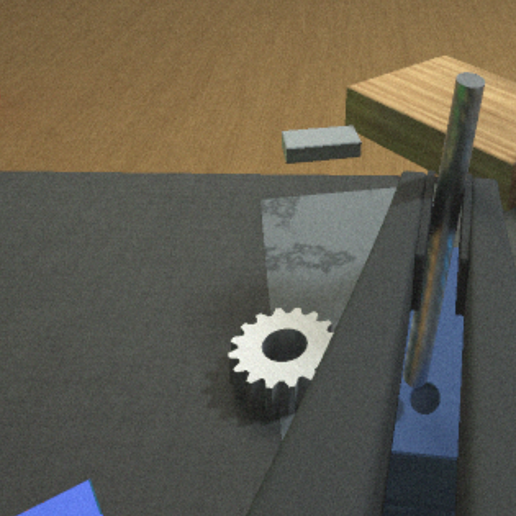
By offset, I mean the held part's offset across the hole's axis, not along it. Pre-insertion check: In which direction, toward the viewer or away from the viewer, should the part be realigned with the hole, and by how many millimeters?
Away from the viewer, 1 mm
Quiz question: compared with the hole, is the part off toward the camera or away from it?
Toward it
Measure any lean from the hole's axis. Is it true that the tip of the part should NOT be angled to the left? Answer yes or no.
yes
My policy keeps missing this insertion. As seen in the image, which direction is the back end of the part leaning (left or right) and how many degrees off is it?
Right, 5 degrees
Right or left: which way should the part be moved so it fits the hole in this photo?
right
